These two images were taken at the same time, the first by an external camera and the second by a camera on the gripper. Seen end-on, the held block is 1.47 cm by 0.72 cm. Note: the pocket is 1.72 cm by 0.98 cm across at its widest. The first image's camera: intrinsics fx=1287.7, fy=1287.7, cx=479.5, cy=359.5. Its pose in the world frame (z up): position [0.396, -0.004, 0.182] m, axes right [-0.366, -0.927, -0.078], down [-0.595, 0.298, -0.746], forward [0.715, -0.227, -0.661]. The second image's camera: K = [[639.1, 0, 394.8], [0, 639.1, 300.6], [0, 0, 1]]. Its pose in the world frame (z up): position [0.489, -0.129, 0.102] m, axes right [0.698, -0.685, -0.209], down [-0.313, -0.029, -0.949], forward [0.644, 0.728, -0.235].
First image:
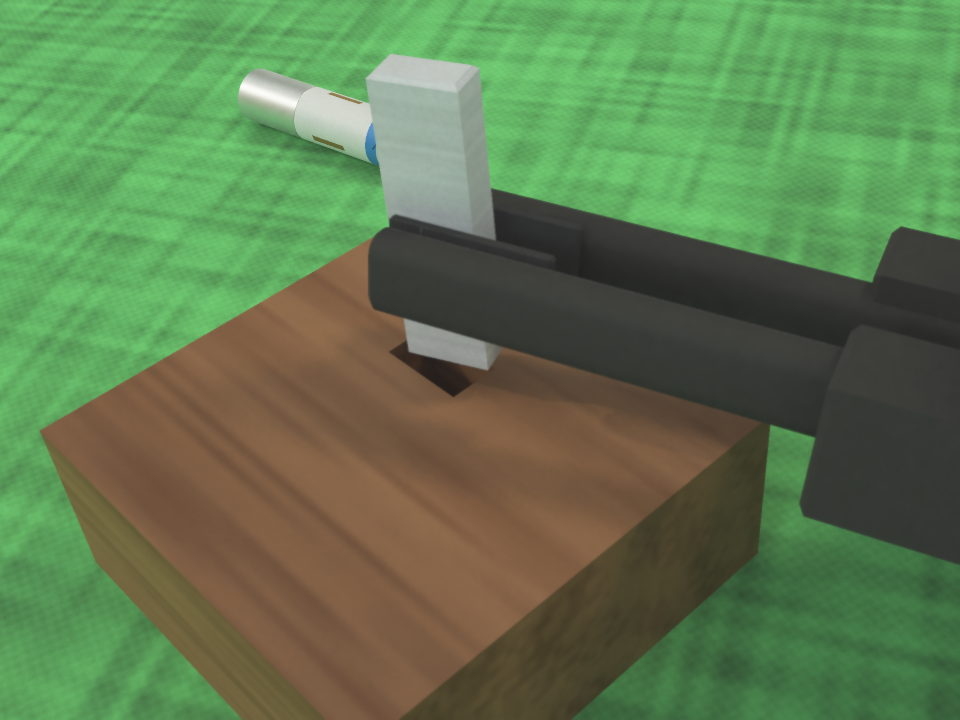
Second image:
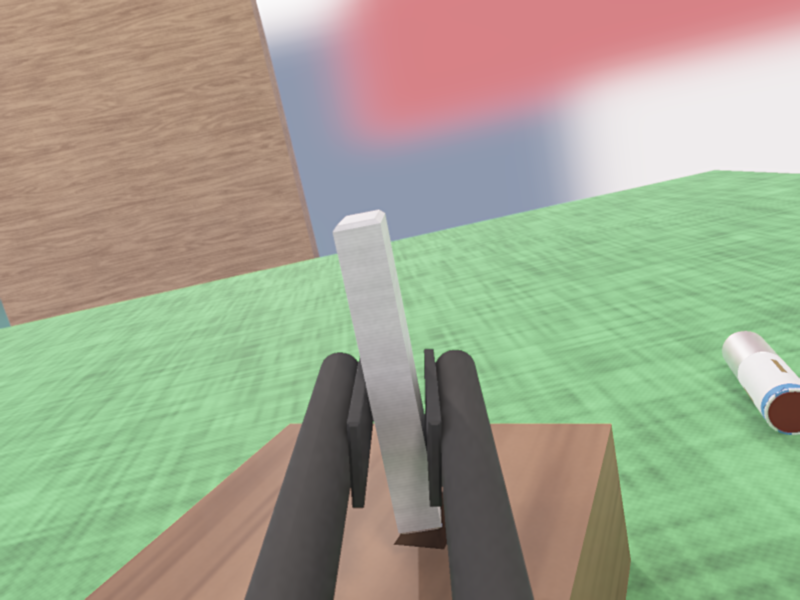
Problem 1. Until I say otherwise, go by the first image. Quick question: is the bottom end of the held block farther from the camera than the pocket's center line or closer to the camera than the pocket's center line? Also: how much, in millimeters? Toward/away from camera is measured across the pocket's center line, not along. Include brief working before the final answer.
The first image: tip at [457, 351], pocket at [441, 360]
The second image: tip at [420, 509], pocket at [435, 517]
Let g be the gap along the axis, d the offset away from the first image's camera, and s the offset to the right in the first image
s ≈ 3.0 mm
In the first image it looks 1.1 mm out along the axis: 0.75 g + 0.66 d - 0.01 s = 1.1
In the second image it looks -2.3 mm across the axis (right is positive): 0.91 d + 0.42 s = -2.3
Solving: g = 4.9 mm, d = -3.9 mm
Final answer: closer, 3.9 mm

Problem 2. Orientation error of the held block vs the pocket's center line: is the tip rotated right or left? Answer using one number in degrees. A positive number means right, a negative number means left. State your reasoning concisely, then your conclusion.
Tip at [457, 351]
50 mm back along its center line: [424, 85]
If it were straight, that would be at [426, 89]
The difference has a component of 1.9 px left
At about 6.97 px/mm, that's 1.9 / 6.97 = 0.3 mm
Its top leans asin(0.3 / 50) = 0° that way
Final answer: 0

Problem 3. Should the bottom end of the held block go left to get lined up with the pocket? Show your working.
Tip at [457, 351], pocket at [441, 360]
Gap along the axis ≈ 4.9 mm
Pushed straight in, it lands at [460, 372]
Its miss has a component of 17.2 px right
Scale that way ≈ 5.8 px/mm
Offset = 17.2 / 5.8 = 3.0 mm
Final answer: yes

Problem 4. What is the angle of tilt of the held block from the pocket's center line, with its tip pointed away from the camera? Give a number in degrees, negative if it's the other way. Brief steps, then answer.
If it were straight, the held block would be seen about 49° from end-on
It's seen about 50° from end-on
Its top leans 50 - 49 = 1° farther from the camera, so its tip points closer to the camera
Final answer: -1

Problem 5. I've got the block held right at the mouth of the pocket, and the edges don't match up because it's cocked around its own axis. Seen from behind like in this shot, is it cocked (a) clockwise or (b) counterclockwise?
b

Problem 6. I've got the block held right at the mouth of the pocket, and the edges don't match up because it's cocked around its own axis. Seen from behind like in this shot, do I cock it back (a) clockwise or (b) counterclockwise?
a
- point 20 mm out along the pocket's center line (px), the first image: [429, 268]
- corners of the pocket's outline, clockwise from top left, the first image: [388, 351], [430, 325], [495, 368], [453, 397]
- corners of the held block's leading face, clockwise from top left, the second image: [405, 493], [435, 488], [437, 528], [404, 534]
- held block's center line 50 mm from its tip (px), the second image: [363, 234]
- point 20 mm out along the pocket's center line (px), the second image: [413, 420]
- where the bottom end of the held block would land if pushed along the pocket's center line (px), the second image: [425, 534]

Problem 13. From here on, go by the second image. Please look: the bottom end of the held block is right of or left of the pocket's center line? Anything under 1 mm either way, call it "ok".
left

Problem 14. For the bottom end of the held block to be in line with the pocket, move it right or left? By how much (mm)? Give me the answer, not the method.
right, 2.4 mm

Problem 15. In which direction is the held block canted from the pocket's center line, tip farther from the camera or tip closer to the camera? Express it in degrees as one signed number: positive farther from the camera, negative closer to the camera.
-1
